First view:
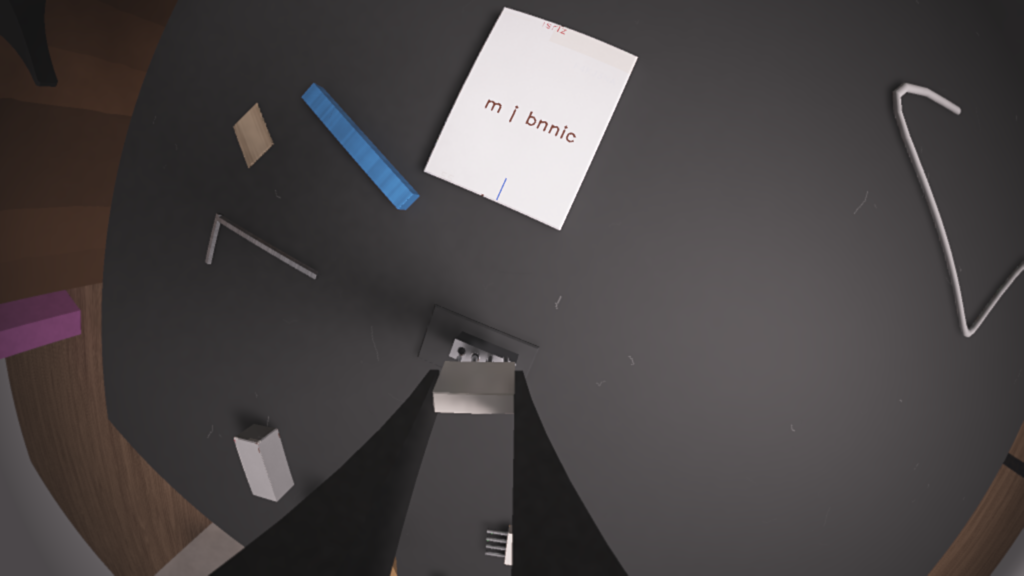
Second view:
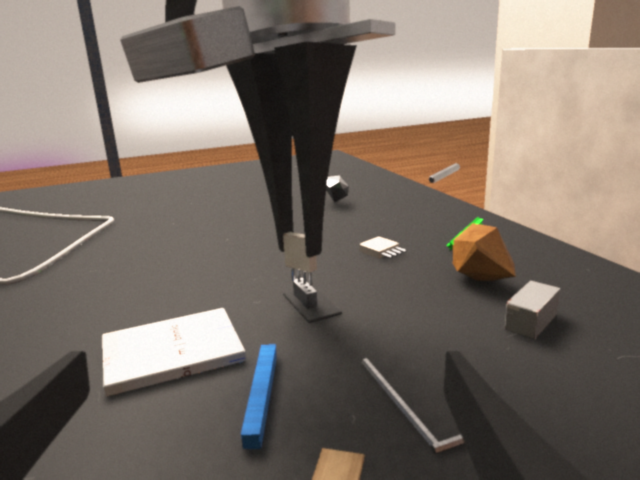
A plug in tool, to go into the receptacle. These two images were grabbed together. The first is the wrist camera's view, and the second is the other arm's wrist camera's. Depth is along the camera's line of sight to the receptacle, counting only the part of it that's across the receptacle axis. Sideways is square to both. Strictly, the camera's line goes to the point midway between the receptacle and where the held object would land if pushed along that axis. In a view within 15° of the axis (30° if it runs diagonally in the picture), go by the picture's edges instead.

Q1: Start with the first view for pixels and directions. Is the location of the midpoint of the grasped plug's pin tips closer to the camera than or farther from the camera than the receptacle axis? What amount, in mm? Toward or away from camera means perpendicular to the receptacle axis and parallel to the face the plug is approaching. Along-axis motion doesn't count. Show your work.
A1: The first view: leading end at (482, 358), receptacle at (482, 360)
The second view: leading end at (302, 283), receptacle at (304, 285)
Let g be the gap along the axis, d the offset away from the first view's camera, and s the offset to the right in the first view
s ≈ -0.1 mm
In the first view it looks -0.6 mm out along the axis: 0.37 g + 0.93 d = -0.6
In the second view it looks 1.7 mm out along the axis: 0.9 g + 0.11 d + 0.42 s = 1.7
Solving: g = 2.1 mm, d = -1.5 mm
Answer: closer, 1.5 mm
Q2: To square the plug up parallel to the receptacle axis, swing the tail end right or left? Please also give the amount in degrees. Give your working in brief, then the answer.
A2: Leading end at (482, 358)
20 mm back along its center line: (476, 386)
If it were straight, that would be at (469, 380)
The difference has a component of 8.9 px right
At about 3.55 px/mm, that's 8.9 / 3.55 = 2.5 mm
Its tail end leans asin(2.5 / 20) = 7° that way, so its leading end points left
Answer: left, 7°
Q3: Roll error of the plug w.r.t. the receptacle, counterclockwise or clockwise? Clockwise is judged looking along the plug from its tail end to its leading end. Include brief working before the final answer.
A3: Across its leading end, its midline runs from (457, 358) to (508, 358)
Matched to the receptacle, that would run from (458, 349) to (506, 367)
So it's rolled about 21° counterclockwise
Answer: counterclockwise
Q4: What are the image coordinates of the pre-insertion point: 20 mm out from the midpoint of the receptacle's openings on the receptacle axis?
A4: (469, 382)
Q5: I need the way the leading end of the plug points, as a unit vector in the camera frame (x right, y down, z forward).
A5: [0.00, -0.23, 0.97]
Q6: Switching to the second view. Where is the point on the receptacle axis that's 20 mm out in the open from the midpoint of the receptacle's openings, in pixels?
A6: (302, 255)
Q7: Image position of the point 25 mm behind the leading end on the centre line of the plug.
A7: (299, 243)
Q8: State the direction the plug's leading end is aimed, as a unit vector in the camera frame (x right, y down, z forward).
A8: [0.05, 0.97, 0.24]
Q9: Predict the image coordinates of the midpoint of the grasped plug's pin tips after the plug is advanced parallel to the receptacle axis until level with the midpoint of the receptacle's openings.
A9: (302, 286)
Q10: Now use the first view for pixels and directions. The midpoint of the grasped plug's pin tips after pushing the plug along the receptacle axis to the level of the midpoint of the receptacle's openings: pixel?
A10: (483, 356)
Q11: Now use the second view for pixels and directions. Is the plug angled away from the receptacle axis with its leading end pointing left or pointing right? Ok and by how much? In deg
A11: 0°
